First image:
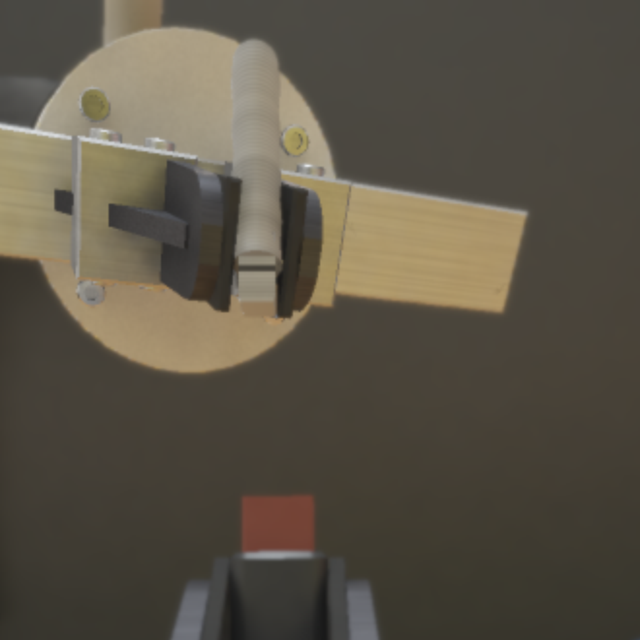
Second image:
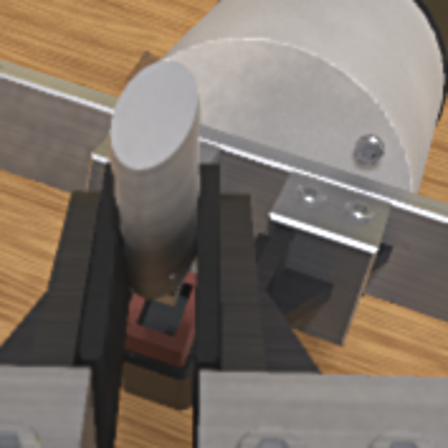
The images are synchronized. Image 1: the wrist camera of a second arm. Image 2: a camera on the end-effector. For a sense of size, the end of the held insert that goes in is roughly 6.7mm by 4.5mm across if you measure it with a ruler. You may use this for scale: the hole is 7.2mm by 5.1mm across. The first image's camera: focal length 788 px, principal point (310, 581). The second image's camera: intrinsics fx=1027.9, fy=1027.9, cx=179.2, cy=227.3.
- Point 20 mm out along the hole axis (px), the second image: (161, 240)
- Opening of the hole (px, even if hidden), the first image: (278, 500)
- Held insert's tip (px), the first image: (258, 309)
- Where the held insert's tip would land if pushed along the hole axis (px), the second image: (168, 346)

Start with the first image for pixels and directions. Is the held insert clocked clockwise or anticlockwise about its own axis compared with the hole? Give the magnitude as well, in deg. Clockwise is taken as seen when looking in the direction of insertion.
0 degrees
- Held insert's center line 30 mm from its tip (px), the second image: (154, 118)

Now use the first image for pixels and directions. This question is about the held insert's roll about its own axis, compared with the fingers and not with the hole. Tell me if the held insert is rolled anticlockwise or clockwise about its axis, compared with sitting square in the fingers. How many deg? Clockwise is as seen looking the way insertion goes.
Clockwise, 18 degrees
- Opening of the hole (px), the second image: (165, 304)
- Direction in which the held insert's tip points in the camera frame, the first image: [0.01, 1.00, 0.01]
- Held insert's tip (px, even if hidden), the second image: (164, 271)
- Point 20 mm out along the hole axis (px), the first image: (276, 334)
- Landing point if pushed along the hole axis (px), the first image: (261, 504)

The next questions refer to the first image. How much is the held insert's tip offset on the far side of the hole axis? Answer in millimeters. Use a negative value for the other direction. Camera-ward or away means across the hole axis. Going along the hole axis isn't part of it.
5.0

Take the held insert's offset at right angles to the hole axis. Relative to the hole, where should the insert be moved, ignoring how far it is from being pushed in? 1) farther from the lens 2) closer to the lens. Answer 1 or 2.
2

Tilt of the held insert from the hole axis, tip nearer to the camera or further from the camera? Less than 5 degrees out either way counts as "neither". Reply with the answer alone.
neither
